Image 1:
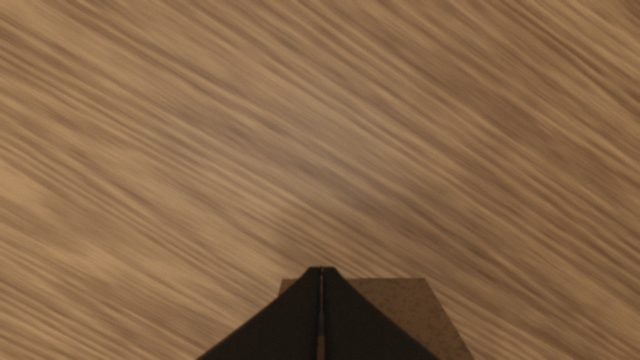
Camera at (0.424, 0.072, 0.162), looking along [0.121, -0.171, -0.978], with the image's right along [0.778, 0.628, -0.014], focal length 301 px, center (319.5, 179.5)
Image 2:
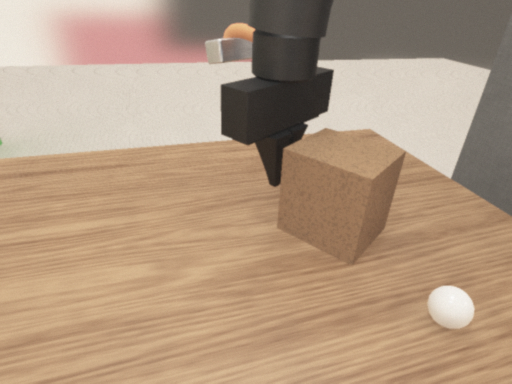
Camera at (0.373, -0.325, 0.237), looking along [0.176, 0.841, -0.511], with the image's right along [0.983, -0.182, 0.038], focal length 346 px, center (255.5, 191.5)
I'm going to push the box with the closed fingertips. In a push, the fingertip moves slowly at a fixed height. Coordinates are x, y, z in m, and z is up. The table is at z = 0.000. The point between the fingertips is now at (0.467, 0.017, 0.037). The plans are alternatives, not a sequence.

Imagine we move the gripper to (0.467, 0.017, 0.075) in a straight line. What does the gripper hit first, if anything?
Nothing

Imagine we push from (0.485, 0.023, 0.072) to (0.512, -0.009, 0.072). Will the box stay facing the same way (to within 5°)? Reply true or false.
true

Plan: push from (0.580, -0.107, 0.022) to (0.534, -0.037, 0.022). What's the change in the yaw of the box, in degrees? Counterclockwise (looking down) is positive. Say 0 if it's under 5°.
0

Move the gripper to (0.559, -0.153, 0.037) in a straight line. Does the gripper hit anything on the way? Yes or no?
Yes

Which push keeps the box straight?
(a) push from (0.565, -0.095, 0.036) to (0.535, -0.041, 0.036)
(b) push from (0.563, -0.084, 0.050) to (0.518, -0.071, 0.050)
(a)

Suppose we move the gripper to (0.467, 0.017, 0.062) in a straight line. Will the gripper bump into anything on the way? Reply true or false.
false
